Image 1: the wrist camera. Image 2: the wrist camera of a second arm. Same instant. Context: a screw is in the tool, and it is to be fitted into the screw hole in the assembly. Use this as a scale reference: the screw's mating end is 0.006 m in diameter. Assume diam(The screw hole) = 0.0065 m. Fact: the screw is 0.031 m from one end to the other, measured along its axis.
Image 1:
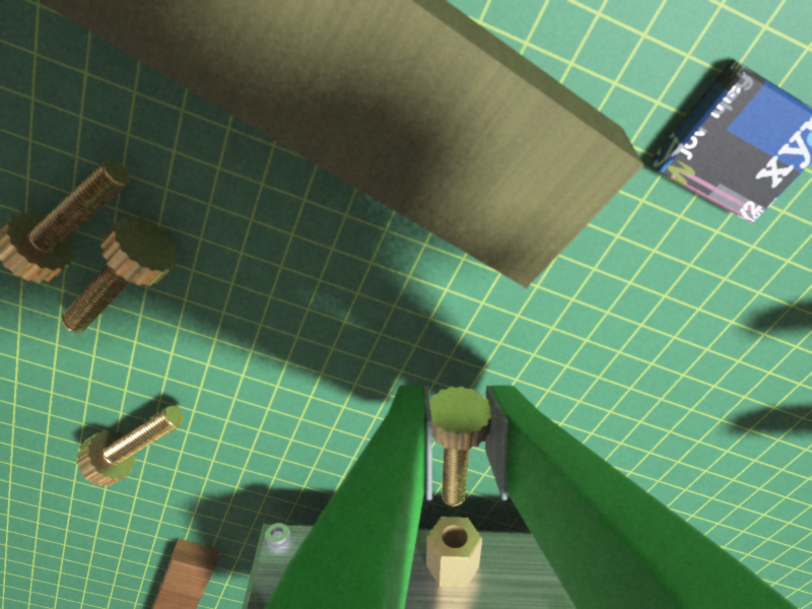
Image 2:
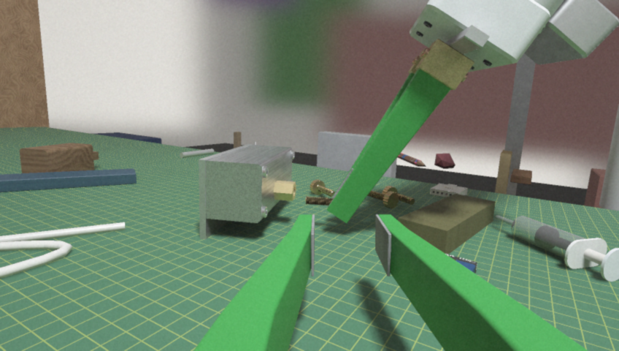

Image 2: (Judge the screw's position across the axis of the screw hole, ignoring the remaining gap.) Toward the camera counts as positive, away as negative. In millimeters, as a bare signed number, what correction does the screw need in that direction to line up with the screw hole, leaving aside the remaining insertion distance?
2.1

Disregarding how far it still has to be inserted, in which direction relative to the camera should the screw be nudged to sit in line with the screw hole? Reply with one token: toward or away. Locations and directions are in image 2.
toward

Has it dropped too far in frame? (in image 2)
Yes
